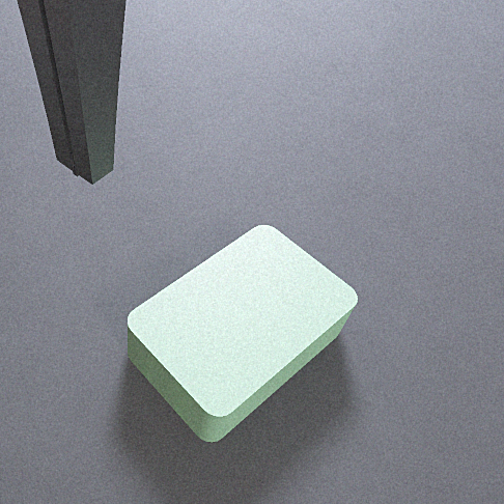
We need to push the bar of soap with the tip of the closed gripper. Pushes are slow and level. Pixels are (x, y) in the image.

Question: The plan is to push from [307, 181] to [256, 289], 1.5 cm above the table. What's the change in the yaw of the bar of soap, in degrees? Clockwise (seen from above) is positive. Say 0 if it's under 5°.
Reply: 0
